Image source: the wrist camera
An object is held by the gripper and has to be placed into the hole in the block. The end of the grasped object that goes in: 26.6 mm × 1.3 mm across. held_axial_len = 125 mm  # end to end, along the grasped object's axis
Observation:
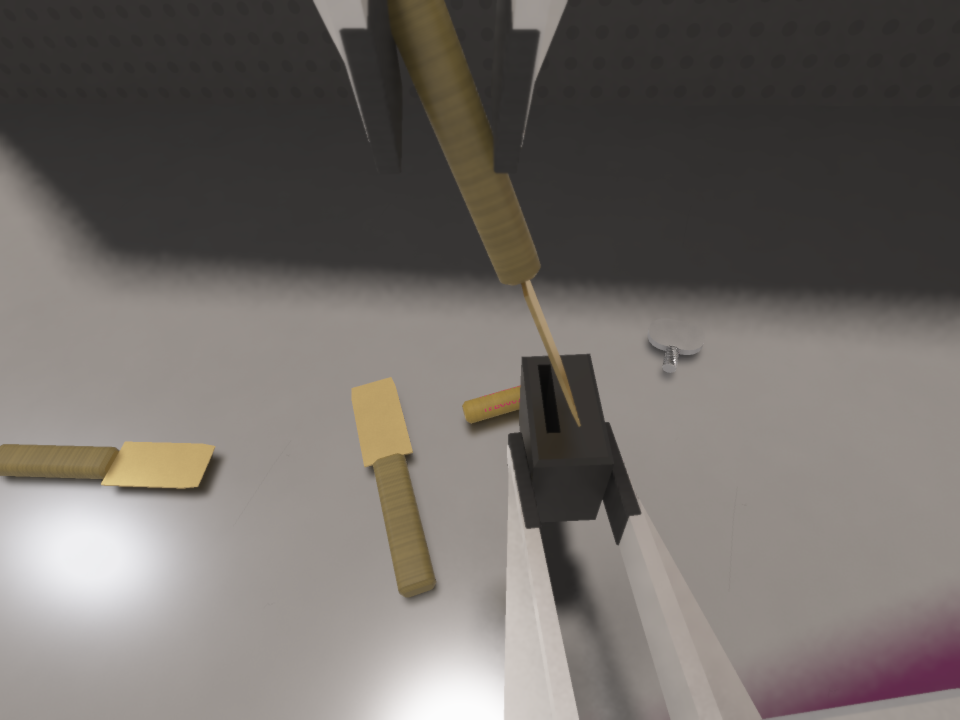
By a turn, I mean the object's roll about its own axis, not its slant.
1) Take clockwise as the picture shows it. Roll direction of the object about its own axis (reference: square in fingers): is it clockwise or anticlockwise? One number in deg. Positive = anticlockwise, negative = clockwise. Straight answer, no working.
+2
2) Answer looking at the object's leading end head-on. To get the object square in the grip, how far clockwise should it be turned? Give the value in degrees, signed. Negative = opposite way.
-2
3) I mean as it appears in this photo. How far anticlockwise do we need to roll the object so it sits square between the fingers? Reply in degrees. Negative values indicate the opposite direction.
-2
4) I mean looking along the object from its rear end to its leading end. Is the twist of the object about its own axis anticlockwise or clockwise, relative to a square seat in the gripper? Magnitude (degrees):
Anticlockwise, 2°
